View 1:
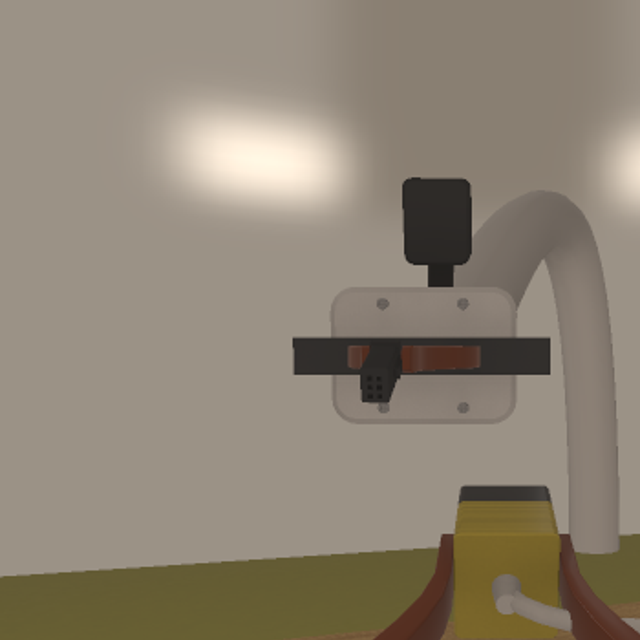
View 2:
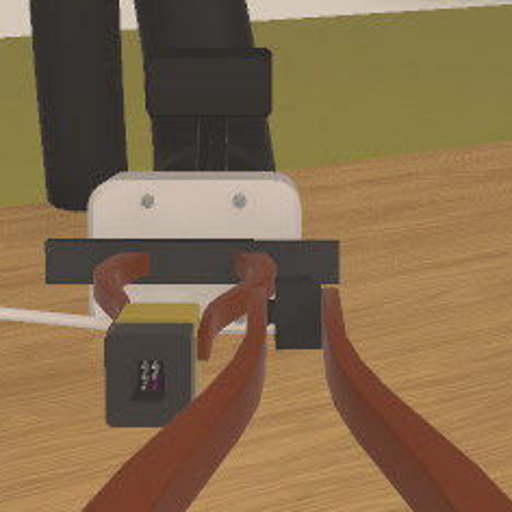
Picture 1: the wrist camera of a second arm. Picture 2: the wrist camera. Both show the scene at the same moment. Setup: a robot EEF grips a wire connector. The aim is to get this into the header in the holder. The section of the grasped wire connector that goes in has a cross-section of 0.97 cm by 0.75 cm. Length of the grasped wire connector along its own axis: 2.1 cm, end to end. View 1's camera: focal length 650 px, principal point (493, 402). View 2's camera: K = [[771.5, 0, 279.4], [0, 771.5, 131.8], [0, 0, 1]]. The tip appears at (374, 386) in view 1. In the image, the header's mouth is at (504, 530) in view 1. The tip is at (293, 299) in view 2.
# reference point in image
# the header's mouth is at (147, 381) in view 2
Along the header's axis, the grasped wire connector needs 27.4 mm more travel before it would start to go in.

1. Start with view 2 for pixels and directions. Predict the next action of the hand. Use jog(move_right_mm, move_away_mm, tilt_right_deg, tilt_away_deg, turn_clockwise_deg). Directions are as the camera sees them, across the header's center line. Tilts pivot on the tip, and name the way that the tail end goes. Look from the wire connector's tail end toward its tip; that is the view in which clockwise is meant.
jog(-27.0, 34.6, 1, 9, 1)
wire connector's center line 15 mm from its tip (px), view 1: (383, 366)
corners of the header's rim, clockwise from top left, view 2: (130, 360), (164, 360), (164, 402), (131, 402)
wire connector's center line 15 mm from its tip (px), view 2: (296, 310)
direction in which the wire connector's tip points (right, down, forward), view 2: [-0.02, 0.08, 1.00]
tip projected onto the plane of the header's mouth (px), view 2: (290, 264)
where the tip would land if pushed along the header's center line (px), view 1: (352, 412)
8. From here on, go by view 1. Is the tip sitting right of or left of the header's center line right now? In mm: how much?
40 mm left
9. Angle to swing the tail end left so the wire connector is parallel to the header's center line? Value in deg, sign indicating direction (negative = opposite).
-3
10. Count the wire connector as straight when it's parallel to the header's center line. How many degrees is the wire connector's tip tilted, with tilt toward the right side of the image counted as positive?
3°
